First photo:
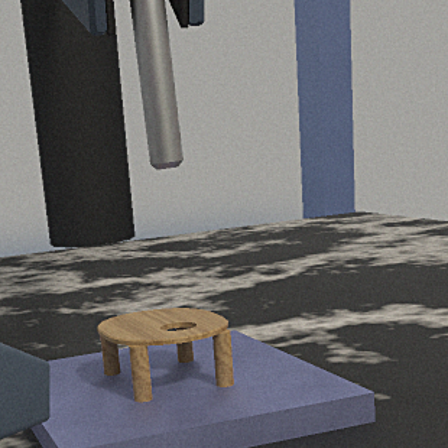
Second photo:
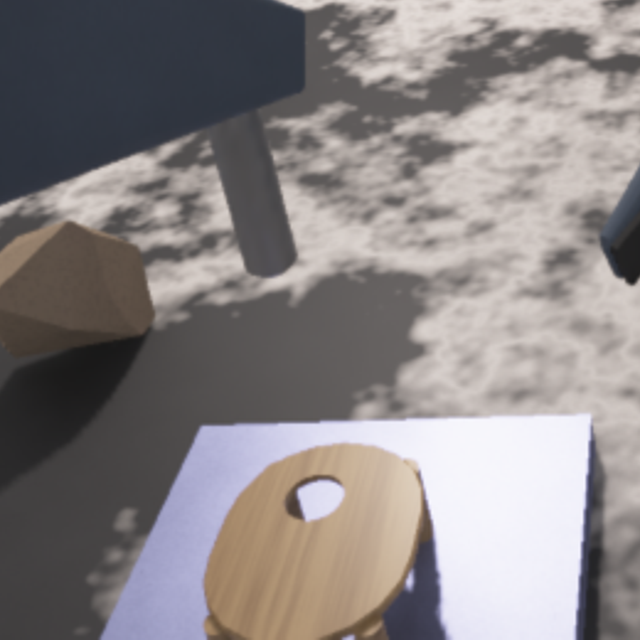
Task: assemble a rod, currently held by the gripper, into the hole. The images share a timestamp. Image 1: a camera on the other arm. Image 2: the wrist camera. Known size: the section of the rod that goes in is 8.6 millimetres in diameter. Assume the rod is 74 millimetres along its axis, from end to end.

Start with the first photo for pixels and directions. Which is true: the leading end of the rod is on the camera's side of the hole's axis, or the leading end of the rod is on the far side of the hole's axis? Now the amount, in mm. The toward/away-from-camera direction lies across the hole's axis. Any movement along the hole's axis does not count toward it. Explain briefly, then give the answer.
The first photo: tip at (167, 168), hole at (178, 326)
The second photo: tip at (273, 267), hole at (314, 496)
Let g be the gap along the axis, d the offset away from the first photo's camera, and s the offset to the right in the first photo
s ≈ 0.7 mm
In the first photo it looks 40.7 mm out along the axis: 0.98 g + 0.21 d = 40.7
In the second photo it looks 3.9 mm across the axis (right is positive): -0.71 d - 0.7 s = 3.9
Solving: g = 42.9 mm, d = -6.2 mm
So: 6.2 mm to the camera's side
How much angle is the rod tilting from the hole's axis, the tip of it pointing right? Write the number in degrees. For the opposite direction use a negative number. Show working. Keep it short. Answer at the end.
Tip at (167, 168)
30 mm back along its center line: (152, 44)
If it were straight, that would be at (157, 44)
The difference has a component of 4.7 px left
At about 4.04 px/mm, that's 4.7 / 4.04 = 1.2 mm
Its back end leans asin(1.2 / 30) = 2° that way, so its tip points right
So: 2
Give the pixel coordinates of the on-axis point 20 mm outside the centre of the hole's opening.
(172, 254)
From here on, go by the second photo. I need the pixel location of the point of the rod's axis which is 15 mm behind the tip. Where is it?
(252, 189)
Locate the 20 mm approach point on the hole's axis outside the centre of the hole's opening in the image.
(287, 405)
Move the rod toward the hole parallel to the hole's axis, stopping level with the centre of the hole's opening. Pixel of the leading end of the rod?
(330, 470)
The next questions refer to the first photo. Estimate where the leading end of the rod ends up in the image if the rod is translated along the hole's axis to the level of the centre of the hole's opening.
(181, 330)
